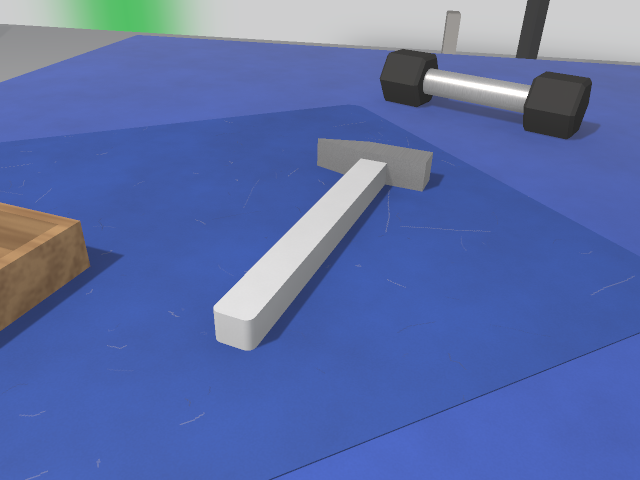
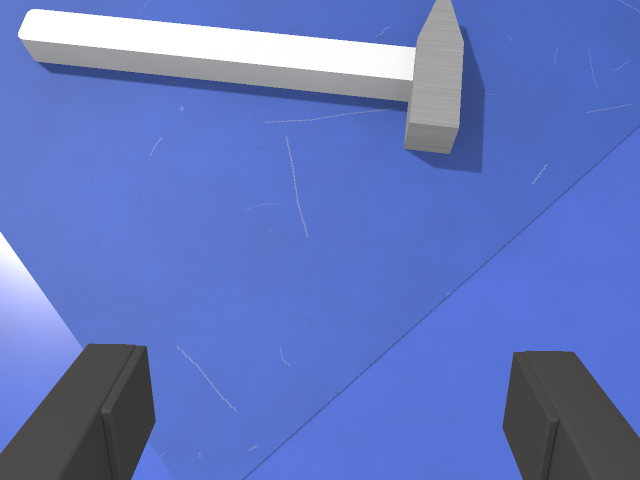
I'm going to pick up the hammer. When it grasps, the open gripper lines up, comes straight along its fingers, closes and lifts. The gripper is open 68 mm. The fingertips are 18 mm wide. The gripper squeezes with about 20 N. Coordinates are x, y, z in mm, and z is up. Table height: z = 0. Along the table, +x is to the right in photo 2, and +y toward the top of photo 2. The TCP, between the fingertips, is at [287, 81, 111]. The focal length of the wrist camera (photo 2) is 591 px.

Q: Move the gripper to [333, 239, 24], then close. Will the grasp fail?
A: No

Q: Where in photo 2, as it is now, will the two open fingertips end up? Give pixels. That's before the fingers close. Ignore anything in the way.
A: [354, 44] and [512, 45]

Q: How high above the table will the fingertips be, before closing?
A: 24 mm

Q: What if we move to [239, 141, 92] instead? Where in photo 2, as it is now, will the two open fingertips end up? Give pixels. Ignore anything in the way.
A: [14, 165] and [272, 167]

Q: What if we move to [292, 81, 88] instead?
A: [202, 400] and [501, 406]

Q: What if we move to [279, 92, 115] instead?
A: [111, 320] and [463, 325]

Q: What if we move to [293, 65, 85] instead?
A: [201, 473] and [508, 479]

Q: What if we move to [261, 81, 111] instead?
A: [16, 384] and [369, 390]

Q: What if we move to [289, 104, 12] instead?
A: [240, 364] and [428, 367]
